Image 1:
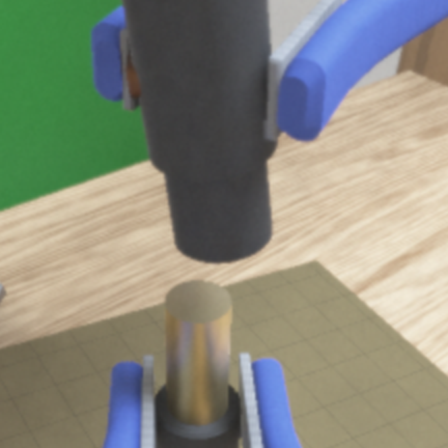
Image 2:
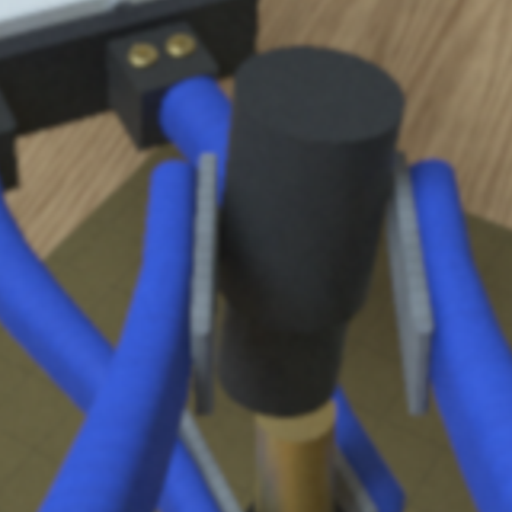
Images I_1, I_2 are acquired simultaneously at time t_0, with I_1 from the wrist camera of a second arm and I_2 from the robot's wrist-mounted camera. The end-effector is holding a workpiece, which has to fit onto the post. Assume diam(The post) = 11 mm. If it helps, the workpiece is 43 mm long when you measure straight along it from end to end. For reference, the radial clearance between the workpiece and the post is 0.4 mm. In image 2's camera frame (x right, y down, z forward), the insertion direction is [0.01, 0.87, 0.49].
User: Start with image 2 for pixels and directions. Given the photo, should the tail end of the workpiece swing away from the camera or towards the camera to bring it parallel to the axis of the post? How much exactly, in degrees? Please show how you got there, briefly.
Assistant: If it were straight, the workpiece would be seen about 44° from end-on
It's seen about 46° from end-on
Its tail end leans 46 - 44 = 2° away from the camera, so its leading end points towards the camera
Answer: Towards, 2°
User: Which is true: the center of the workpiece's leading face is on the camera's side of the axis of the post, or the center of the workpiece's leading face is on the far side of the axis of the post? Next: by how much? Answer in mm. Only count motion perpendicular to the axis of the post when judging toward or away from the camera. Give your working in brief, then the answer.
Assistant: Image 2: leading end at (277, 373), post at (295, 409)
Image 1: leading end at (223, 235), post at (197, 301)
Let g be the gap along the axis, d the offset away from image 2's camera, and s the offset to the right in image 2
s ≈ -2.4 mm
In image 2 it looks 4.3 mm out along the axis: 0.68 g + 0.74 d + 0.01 s = 4.3
In image 1 it looks 10.5 mm out along the axis: 0.76 g - 0.58 d + 0.27 s = 10.5
Solving: g = 11.2 mm, d = -4.5 mm
Answer: Camera's side, 4.5 mm
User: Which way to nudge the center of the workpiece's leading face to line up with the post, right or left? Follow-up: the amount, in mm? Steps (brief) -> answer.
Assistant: Leading end at (277, 373), post at (295, 409)
Gap along the axis ≈ 11.2 mm
Pushed straight on, it lands at (277, 435)
Its miss has a component of 17.8 px left
Scale that way ≈ 7.48 px/mm
Offset = 17.8 / 7.48 = 2.4 mm
Answer: Right, 2.4 mm
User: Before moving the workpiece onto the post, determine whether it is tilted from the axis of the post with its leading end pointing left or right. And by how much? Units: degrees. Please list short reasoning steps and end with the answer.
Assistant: Leading end at (277, 373)
30 mm back along its center line: (305, 185)
If it were straight, that would be at (275, 189)
The difference has a component of 29.7 px right
At about 8.48 px/mm, that's 29.7 / 8.48 = 3.5 mm
Its tail end leans asin(3.5 / 30) = 7° that way, so its leading end points left
Answer: Left, 7°
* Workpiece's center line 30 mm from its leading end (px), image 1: (202, 61)
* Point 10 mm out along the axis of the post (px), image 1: (198, 252)
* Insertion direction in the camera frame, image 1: [0.01, 0.82, 0.58]
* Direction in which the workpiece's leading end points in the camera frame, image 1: [0.13, 0.82, 0.55]
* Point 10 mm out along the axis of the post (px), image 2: (295, 355)
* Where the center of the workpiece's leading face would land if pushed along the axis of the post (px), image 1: (222, 289)
